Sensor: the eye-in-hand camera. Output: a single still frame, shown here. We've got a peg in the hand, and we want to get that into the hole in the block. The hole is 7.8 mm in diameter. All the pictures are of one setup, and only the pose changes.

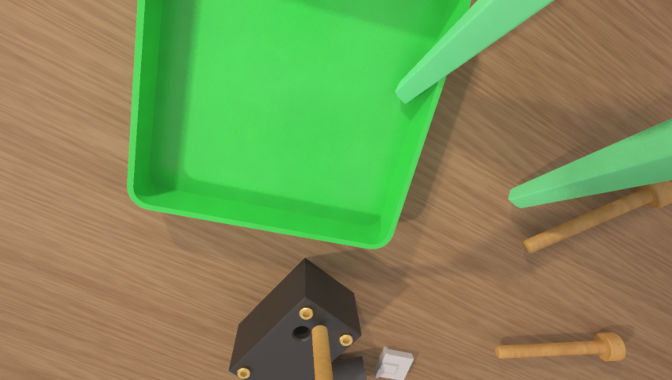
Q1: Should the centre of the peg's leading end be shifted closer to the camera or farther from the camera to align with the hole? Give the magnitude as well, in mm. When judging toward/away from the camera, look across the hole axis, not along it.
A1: farther, 4.3 mm
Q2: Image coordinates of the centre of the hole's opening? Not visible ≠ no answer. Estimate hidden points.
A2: (302, 333)

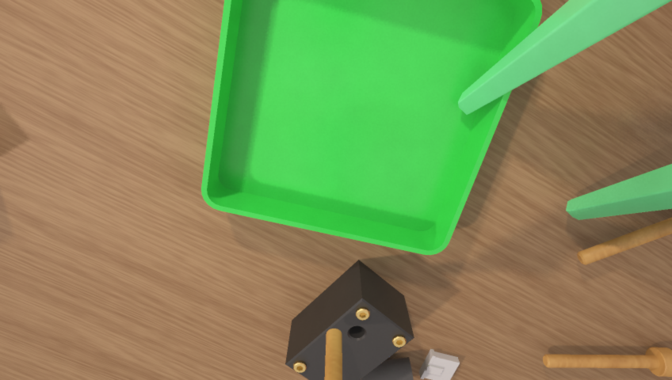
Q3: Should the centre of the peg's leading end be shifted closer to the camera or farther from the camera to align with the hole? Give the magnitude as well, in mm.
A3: farther, 7.9 mm
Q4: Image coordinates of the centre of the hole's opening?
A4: (357, 333)

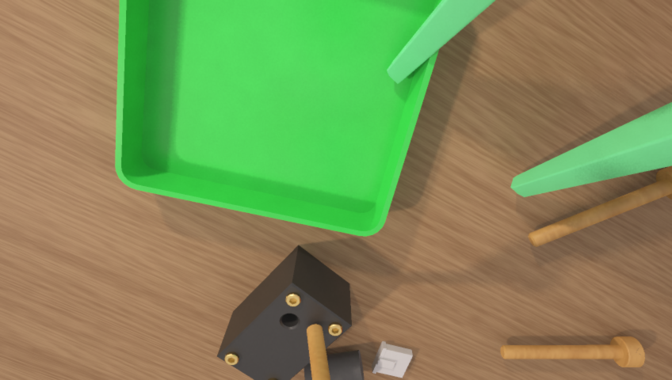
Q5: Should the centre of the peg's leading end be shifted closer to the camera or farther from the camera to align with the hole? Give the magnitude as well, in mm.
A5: closer, 2.1 mm
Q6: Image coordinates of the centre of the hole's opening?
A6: (289, 321)

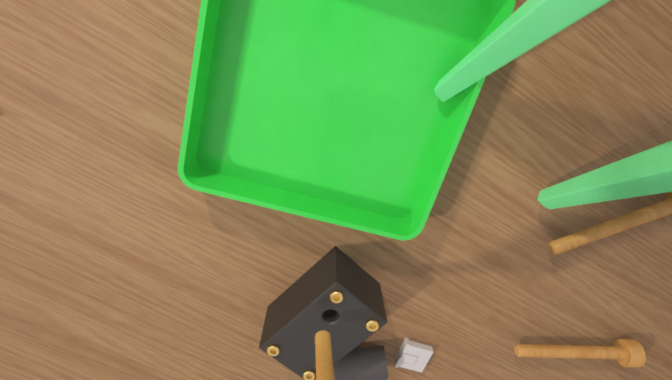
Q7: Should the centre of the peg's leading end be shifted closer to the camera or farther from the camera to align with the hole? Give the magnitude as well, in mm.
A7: closer, 0.3 mm
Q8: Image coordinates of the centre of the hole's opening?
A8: (330, 316)

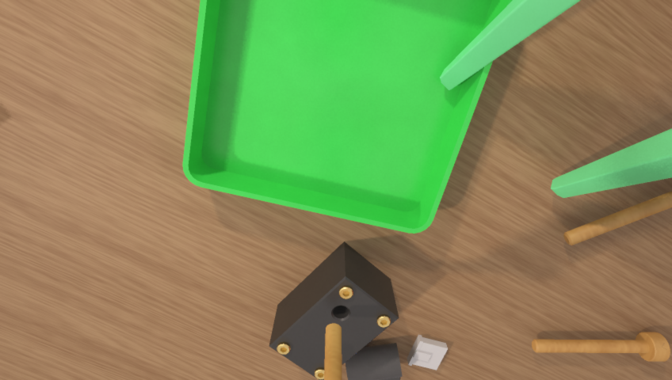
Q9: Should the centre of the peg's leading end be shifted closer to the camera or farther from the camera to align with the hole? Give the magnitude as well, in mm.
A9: farther, 0.2 mm
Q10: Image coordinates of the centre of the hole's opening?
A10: (340, 313)

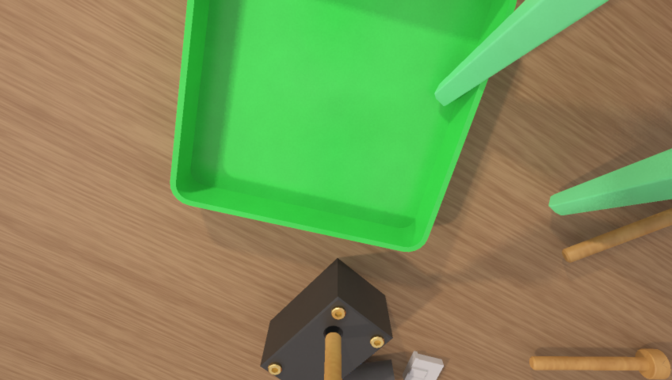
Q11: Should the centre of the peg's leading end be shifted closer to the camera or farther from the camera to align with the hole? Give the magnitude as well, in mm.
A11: 0.0 mm
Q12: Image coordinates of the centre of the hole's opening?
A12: (333, 333)

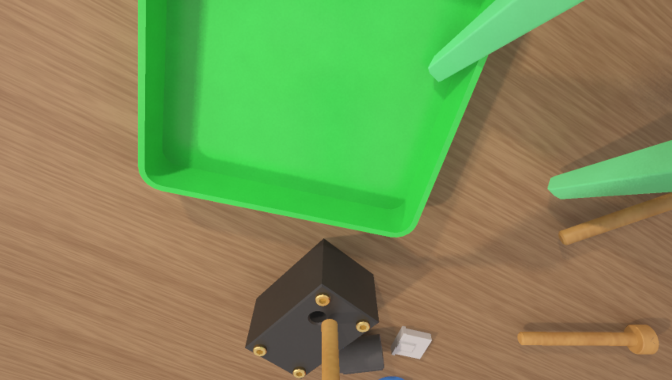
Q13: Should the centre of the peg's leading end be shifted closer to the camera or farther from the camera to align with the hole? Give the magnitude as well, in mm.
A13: closer, 0.1 mm
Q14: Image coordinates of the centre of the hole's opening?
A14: (317, 318)
